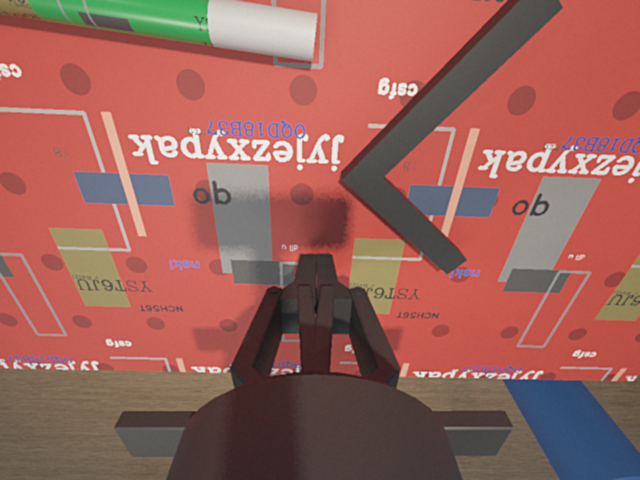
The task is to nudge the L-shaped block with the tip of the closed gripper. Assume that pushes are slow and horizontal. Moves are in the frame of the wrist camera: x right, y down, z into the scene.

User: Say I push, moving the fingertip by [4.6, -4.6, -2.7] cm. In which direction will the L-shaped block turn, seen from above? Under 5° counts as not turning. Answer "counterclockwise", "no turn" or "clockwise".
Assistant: no turn
